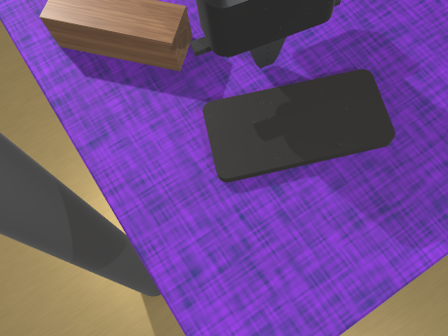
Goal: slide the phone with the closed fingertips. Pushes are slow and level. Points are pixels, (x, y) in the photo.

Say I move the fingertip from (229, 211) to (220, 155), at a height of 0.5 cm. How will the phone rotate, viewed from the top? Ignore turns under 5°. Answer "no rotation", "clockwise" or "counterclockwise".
clockwise
